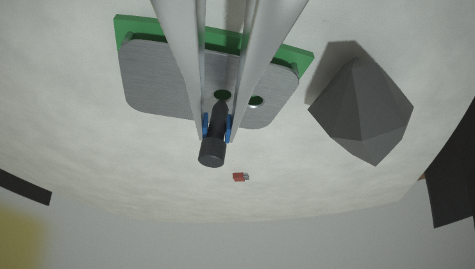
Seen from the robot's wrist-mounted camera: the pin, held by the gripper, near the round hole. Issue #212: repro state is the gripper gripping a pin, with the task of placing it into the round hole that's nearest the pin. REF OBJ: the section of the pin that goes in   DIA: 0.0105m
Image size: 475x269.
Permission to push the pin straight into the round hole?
No. Swing the pin's rear end 5° right and 4° to the far side, pivoting on its tip. Then slide it straight in.
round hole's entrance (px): [222, 96]
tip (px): [222, 101]
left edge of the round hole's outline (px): [213, 95]
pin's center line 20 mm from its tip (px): [217, 126]
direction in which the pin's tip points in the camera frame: [0.14, -0.81, 0.57]
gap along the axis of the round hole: 0.004 m
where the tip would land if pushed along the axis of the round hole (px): [222, 96]
